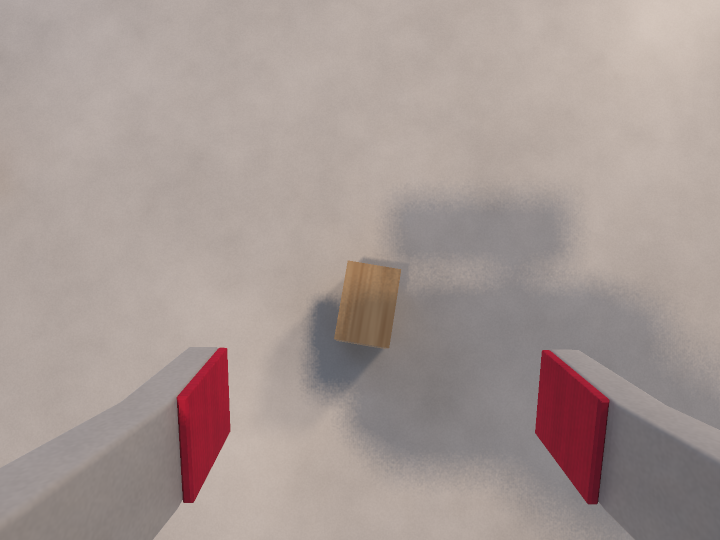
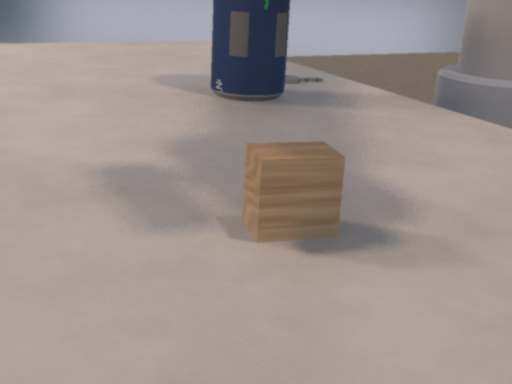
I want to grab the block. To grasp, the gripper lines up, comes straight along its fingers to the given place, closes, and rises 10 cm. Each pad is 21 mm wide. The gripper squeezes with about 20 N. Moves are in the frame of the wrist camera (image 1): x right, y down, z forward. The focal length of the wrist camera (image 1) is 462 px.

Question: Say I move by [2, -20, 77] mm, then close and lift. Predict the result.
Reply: It's held firmly, and lifts cleanly.
